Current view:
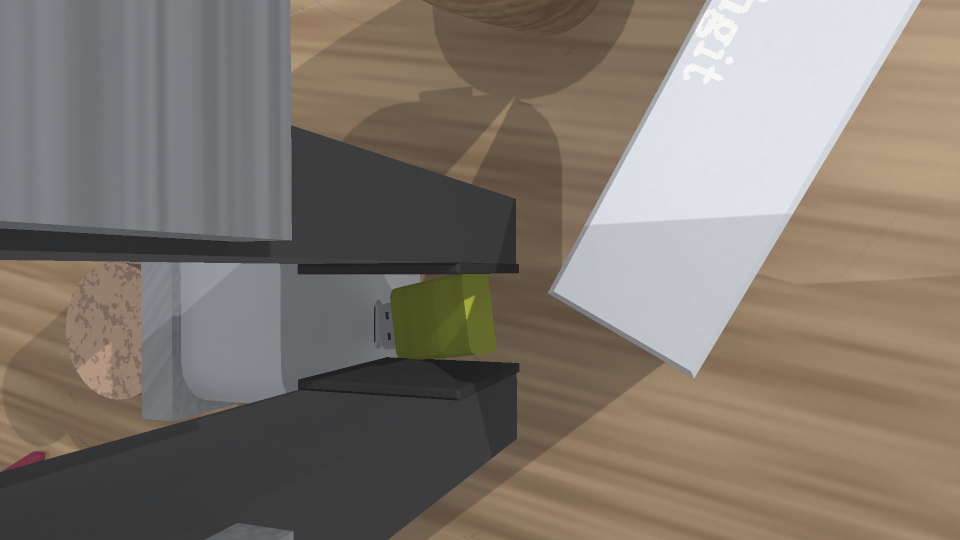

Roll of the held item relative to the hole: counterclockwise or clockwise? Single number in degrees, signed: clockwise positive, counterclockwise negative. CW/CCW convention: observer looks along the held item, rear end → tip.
0.0
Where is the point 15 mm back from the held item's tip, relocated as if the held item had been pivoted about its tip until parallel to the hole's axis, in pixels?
(461, 328)
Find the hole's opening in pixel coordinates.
(378, 324)
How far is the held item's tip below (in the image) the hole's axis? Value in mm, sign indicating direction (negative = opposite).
0.4
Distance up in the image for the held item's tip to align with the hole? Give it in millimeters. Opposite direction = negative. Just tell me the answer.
0.4
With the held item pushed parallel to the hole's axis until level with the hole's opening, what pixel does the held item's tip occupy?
(371, 326)
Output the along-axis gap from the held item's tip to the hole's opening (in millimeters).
2.9 mm
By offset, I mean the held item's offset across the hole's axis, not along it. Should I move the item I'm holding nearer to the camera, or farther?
I should move it farther.
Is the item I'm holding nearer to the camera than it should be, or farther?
It's nearer than it should be.
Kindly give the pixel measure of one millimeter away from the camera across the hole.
2.7
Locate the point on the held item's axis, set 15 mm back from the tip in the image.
(430, 319)
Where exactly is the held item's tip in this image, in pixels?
(385, 326)
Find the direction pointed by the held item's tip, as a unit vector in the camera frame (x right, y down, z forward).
[-0.61, 0.14, 0.78]
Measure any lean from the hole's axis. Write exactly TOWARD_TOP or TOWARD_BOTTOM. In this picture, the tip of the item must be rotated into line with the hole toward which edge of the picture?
TOWARD_TOP
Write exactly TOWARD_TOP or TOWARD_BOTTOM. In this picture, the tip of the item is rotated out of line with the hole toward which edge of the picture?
TOWARD_BOTTOM
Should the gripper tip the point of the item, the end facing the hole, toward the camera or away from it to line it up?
Toward the camera
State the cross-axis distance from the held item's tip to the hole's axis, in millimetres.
2.7 mm
